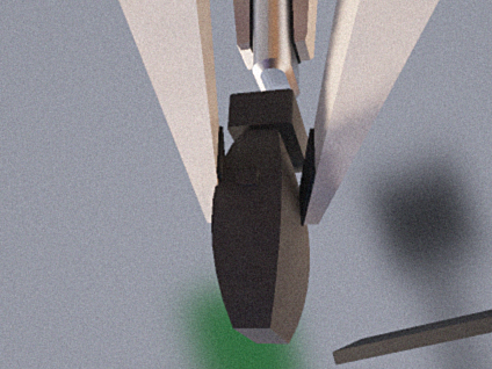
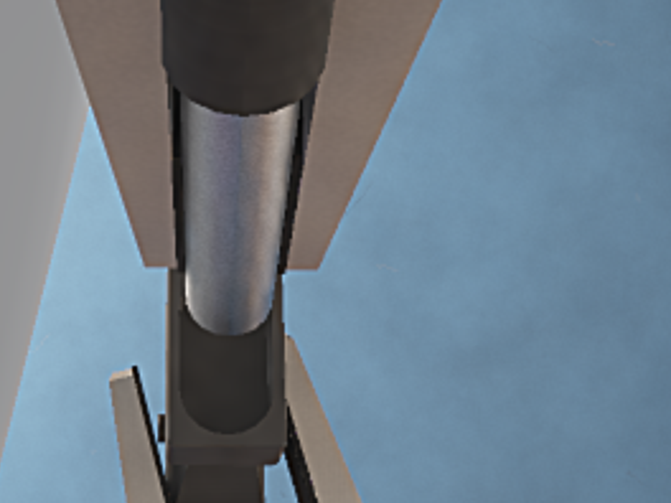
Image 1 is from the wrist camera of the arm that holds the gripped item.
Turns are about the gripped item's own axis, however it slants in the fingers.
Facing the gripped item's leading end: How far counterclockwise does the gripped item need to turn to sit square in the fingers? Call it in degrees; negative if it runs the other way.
14

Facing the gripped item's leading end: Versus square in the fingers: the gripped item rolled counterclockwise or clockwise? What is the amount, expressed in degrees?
clockwise, 14°
